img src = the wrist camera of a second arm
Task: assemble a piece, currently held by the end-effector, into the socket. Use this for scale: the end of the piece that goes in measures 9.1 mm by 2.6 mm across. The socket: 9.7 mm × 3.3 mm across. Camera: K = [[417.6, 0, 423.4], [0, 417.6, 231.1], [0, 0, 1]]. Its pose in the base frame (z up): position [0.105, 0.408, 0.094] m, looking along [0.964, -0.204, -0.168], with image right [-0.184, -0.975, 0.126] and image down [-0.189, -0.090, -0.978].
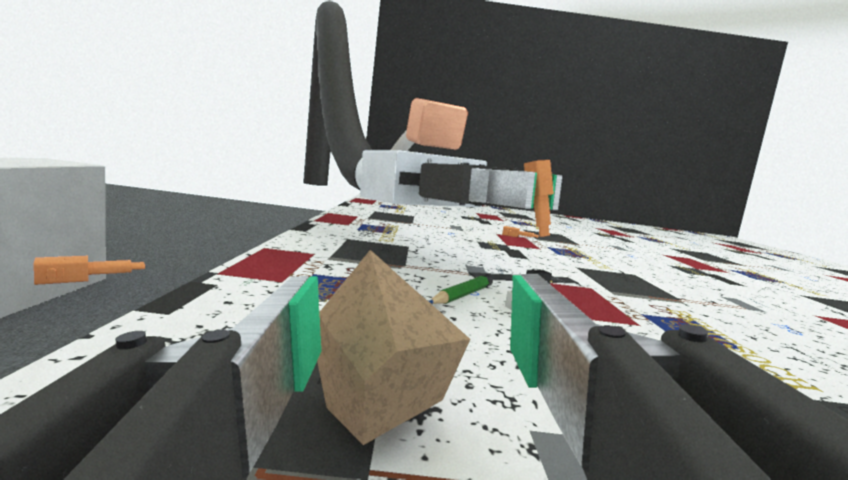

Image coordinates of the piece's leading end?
(544, 235)

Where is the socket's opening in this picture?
(539, 271)

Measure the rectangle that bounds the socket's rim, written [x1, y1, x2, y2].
[533, 270, 545, 272]

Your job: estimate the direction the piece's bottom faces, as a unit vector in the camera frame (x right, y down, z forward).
[0.12, 0.99, 0.05]

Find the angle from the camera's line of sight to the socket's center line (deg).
77.4 degrees

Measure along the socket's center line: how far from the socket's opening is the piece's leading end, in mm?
24.5 mm

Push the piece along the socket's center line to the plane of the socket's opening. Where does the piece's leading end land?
(538, 270)

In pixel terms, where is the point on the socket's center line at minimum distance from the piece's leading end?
(545, 236)

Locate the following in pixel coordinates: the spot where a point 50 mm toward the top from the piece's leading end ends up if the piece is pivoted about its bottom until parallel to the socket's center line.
(557, 162)

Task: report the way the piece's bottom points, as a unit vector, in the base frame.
[-0.16, -0.22, -0.96]

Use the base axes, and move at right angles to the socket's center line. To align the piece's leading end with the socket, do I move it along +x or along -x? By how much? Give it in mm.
-x, 3.0 mm

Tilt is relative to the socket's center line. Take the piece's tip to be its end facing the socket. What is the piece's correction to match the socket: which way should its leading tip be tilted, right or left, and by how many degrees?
Left, 15.5 degrees

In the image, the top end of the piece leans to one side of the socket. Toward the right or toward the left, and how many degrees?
Toward the left, 15.5°

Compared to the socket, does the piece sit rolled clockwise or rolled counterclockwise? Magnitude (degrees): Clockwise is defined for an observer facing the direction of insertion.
Can't tell exactly from this view: probably between 15.0 degrees clockwise and 19.0 degrees counterclockwise. A closer look or another angle would help.

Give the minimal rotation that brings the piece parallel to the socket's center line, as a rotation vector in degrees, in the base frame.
[13, -9, 0]

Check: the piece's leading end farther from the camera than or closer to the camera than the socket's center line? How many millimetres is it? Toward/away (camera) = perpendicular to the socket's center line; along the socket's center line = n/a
Hard to tell from this view: probably between 2.0 mm closer and 11.0 mm farther. I'd look again from closer, or from another side.

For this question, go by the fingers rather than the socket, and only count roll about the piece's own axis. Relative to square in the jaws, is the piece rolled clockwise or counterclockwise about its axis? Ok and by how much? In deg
Hard to tell from this view: probably between 29.0 degrees clockwise and 5.0 degrees counterclockwise. A closer look or another angle would help.

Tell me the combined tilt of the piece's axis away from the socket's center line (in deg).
15.7 degrees
